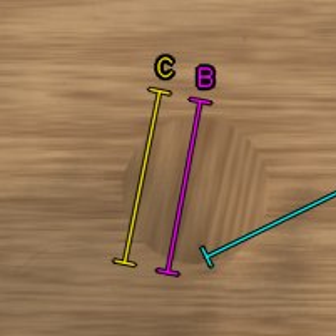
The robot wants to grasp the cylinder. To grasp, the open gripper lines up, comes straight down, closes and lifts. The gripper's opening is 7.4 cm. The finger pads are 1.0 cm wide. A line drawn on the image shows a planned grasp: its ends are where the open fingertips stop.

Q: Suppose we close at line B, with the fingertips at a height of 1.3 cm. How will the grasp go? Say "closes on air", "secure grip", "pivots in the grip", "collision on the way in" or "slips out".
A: secure grip
